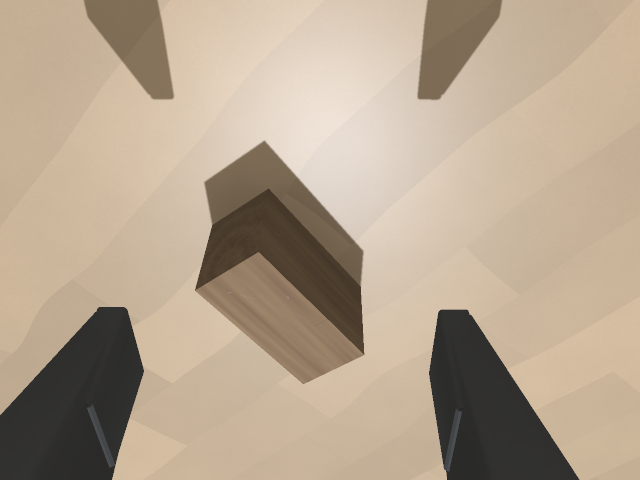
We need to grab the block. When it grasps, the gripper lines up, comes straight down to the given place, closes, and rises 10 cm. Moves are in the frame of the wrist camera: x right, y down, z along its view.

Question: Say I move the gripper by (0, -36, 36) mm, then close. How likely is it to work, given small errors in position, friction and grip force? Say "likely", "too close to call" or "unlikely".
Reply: unlikely

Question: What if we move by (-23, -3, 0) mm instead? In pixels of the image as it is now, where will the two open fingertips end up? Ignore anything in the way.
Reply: (28, 327) and (324, 330)

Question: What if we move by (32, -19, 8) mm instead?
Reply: (286, 252) and (566, 254)

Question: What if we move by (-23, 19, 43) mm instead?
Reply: (102, 383) and (325, 385)

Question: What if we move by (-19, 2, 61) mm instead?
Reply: (135, 313) and (338, 315)

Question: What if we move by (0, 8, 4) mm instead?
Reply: (142, 373) and (429, 376)
